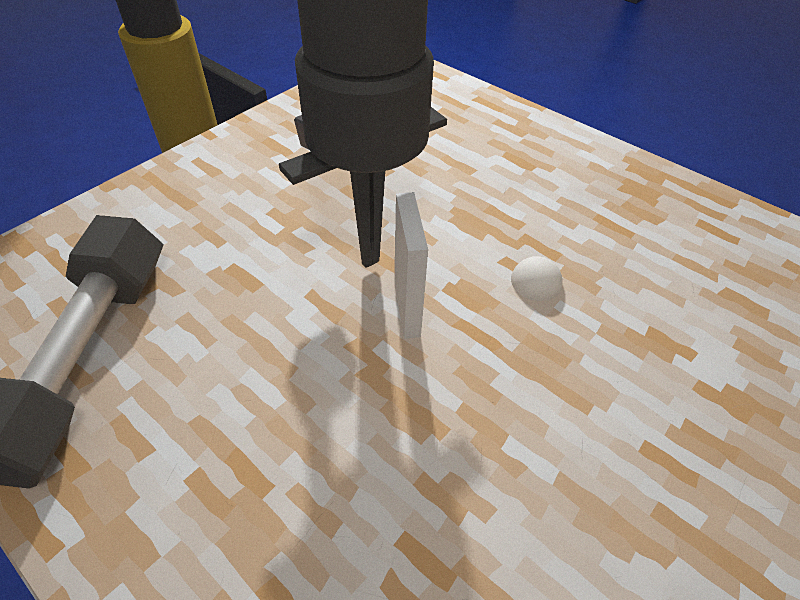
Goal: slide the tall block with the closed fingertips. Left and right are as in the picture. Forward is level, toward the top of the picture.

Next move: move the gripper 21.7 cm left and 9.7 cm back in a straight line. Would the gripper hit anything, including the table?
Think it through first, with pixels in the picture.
Path of the gripper's tip: (370, 263) to (66, 355)
Height above the table: 0.6 cm to 0.6 cm
After 20.5 cm, a finger hits the dumbbell at (91, 327).
Answer: Yes
